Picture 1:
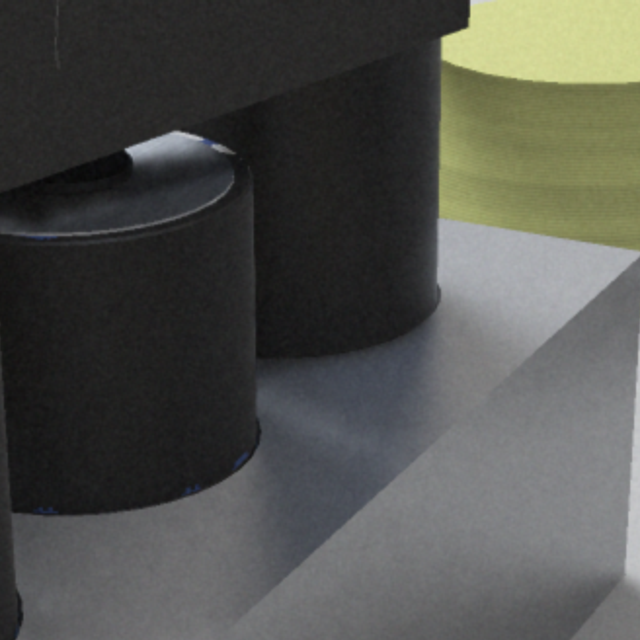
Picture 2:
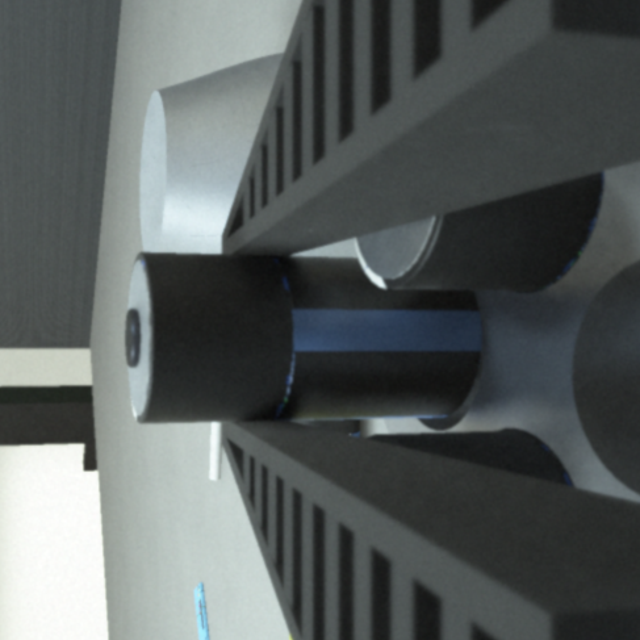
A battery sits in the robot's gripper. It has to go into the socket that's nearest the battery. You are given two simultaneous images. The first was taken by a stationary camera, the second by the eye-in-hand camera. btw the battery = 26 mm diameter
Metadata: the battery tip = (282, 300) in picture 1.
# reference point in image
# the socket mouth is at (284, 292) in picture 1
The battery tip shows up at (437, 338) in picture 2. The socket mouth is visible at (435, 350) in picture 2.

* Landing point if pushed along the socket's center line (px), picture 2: (437, 338)
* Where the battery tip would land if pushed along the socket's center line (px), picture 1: (282, 302)
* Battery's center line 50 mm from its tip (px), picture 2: (136, 338)
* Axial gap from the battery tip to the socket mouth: 0 mm

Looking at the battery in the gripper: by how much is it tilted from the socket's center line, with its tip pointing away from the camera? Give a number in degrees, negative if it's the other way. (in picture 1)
0
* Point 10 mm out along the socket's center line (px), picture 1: (283, 180)
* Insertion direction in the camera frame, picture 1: [0.02, 0.90, 0.44]
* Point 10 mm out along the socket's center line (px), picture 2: (379, 350)

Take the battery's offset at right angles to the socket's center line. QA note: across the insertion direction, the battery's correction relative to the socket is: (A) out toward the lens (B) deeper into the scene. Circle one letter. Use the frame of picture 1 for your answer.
B

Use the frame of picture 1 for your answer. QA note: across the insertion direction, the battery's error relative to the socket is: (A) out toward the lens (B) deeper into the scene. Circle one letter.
A

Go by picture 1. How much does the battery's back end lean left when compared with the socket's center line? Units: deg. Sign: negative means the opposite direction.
0
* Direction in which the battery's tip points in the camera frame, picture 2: [0.98, 0.00, 0.20]
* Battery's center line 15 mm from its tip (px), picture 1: (280, 129)

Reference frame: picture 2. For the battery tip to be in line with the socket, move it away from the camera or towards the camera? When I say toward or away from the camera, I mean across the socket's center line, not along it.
Away

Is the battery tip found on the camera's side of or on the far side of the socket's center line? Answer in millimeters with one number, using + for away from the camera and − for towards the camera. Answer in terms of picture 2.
-1
